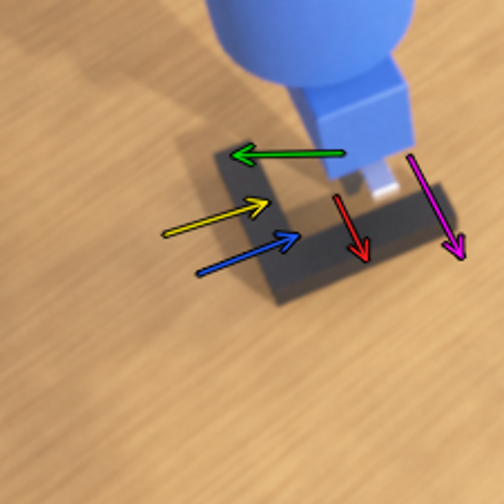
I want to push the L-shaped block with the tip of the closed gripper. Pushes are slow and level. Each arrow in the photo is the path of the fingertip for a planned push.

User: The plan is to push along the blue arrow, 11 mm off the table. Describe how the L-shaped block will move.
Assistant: It slides along with almost no turn.
